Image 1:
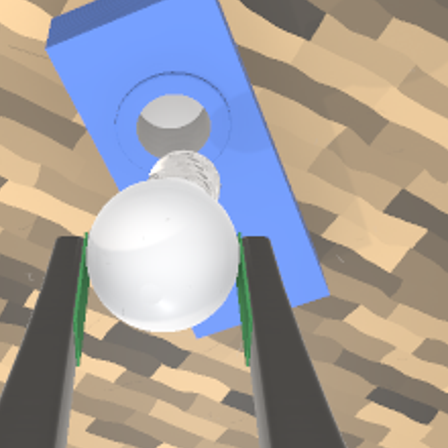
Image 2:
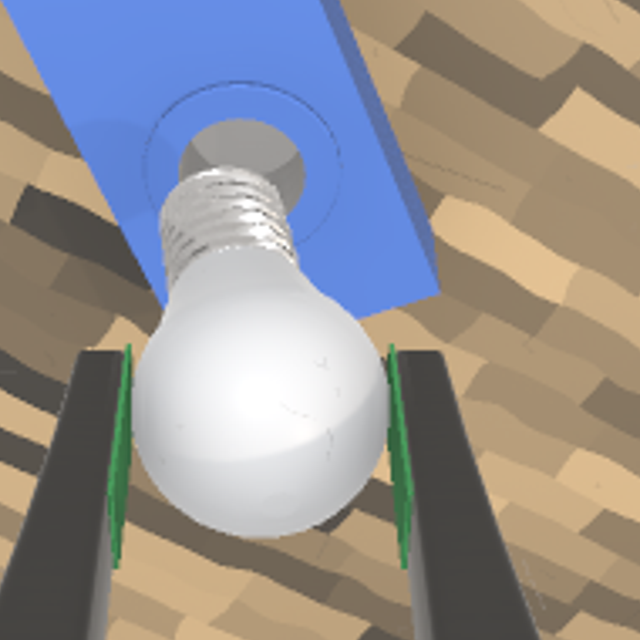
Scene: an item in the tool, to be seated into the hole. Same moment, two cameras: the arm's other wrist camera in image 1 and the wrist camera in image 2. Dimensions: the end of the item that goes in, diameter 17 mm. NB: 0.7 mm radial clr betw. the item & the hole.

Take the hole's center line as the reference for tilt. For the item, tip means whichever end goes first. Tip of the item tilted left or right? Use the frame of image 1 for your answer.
Right
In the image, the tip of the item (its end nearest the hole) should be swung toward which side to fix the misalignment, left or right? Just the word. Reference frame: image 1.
left
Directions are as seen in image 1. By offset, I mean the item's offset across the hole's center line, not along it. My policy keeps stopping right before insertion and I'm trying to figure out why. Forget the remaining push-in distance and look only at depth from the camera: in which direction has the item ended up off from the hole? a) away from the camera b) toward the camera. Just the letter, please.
a
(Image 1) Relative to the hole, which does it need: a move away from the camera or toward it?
toward
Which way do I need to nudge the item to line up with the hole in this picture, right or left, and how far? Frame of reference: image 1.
Left, 1.5 mm
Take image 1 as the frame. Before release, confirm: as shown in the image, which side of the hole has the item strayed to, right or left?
Right
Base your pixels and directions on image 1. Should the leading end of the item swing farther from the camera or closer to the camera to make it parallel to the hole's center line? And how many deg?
9 degrees closer
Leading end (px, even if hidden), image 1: [185, 182]
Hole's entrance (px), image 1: [173, 128]
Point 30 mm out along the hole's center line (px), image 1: [179, 193]
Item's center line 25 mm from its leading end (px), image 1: [170, 230]
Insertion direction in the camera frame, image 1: [-0.04, -0.55, 0.84]
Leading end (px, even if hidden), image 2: [220, 215]
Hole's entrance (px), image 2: [241, 175]
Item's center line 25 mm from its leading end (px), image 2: [247, 344]
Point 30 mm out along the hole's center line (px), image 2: [231, 289]
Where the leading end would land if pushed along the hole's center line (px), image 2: [228, 149]
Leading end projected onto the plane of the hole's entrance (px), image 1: [181, 143]
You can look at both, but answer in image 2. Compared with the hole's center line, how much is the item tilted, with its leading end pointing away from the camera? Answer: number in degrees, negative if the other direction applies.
-7
